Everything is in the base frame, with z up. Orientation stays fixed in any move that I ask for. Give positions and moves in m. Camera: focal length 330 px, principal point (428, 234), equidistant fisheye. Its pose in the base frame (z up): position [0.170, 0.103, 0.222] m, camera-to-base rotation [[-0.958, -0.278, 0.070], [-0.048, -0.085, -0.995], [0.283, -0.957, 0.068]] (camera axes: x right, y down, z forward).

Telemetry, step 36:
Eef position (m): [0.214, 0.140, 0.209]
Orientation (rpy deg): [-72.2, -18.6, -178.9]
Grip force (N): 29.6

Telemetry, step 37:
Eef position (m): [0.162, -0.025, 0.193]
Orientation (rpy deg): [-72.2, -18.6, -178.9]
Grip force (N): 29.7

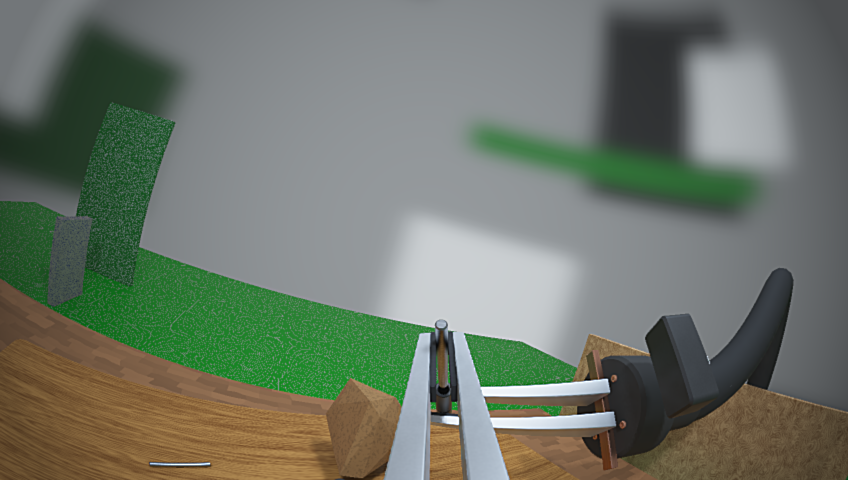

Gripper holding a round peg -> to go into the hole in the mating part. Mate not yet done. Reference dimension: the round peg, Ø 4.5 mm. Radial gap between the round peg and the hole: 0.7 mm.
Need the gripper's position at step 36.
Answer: [0.214, 0.140, 0.209]
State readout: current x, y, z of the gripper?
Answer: [0.162, -0.025, 0.193]
